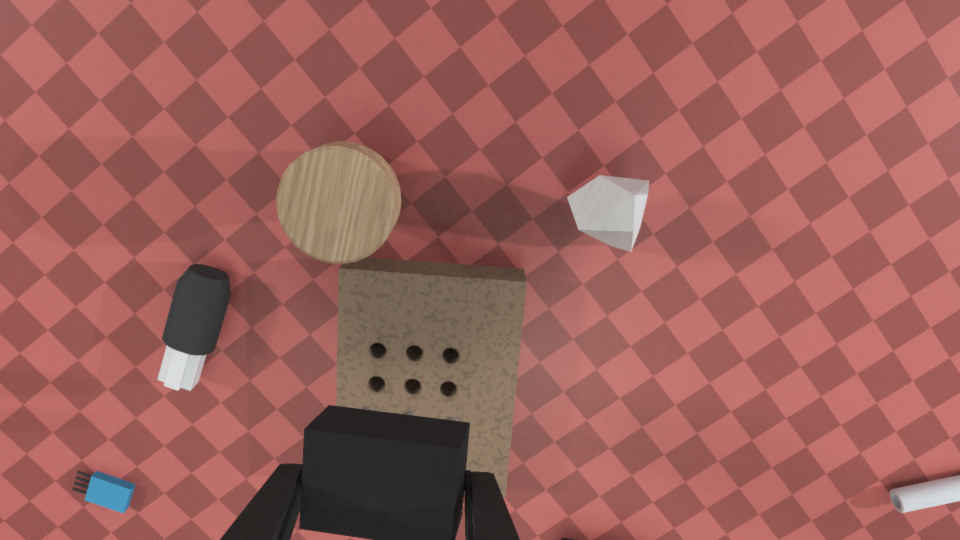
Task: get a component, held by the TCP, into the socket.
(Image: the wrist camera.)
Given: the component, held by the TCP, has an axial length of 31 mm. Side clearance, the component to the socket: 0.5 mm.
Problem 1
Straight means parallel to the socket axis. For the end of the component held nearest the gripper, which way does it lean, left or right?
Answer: left
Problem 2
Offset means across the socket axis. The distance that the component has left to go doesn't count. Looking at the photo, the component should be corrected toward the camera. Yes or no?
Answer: Yes
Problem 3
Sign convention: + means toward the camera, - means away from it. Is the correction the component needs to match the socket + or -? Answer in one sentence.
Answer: The correction is +.
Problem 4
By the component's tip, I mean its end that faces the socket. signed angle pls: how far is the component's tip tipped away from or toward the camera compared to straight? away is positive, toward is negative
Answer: +7.1°
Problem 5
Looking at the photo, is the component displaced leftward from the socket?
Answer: No
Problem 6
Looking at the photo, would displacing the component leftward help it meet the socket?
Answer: Yes
